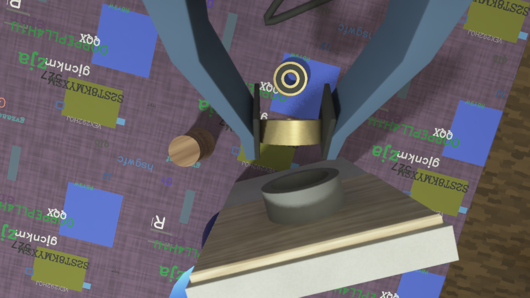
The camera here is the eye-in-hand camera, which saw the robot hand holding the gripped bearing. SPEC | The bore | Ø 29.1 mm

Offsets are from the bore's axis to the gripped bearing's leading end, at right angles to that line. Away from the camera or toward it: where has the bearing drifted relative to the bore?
Toward it
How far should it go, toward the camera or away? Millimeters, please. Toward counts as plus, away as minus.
-5.2 mm
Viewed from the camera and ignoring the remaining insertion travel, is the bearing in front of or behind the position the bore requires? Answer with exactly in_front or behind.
in_front
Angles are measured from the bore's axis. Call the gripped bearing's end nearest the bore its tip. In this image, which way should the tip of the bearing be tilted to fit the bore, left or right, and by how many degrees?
Right, 14 degrees
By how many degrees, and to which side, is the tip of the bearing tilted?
14° to the left
